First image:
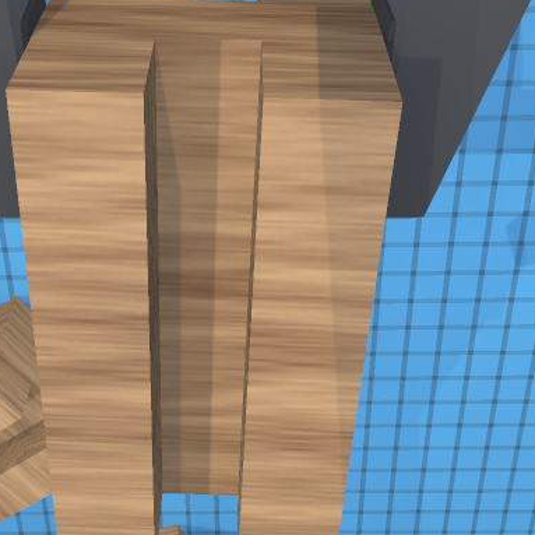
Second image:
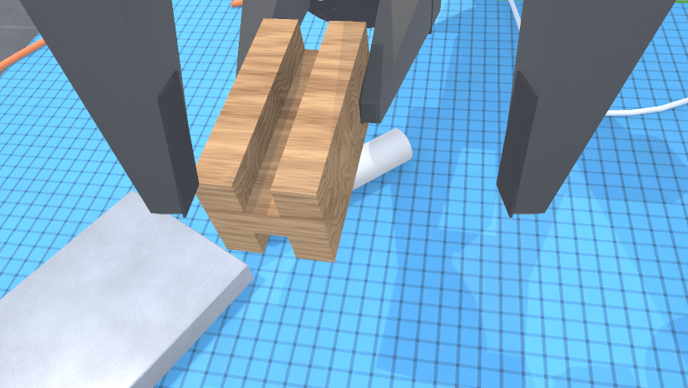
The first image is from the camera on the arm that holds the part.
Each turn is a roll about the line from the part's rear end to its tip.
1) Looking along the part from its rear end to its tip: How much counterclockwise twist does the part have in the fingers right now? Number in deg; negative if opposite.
-2
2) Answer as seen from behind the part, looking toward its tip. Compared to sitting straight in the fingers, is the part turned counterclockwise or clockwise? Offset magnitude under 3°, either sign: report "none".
none
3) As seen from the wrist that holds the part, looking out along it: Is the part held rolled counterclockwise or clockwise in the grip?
Clockwise
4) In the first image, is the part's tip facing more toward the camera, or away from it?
Away
